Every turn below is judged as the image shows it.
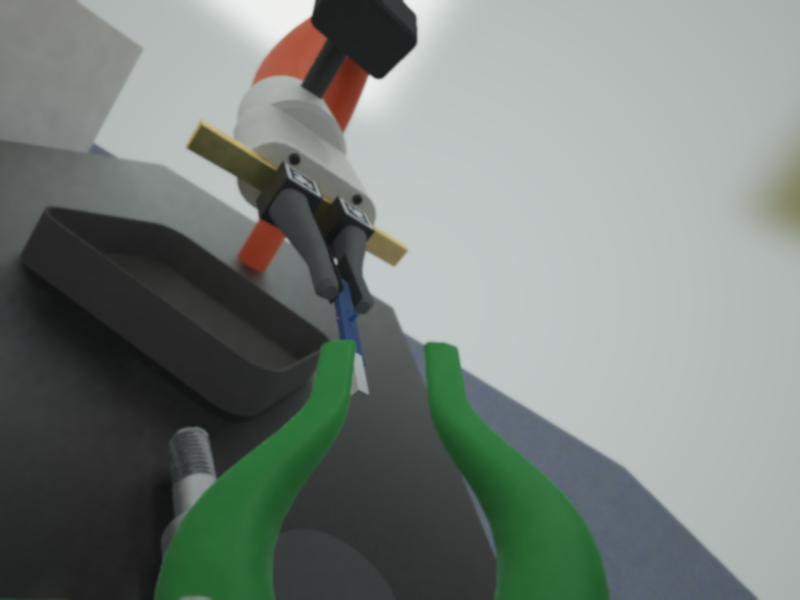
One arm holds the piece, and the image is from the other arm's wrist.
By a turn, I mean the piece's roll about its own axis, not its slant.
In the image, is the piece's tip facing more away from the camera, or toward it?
Toward
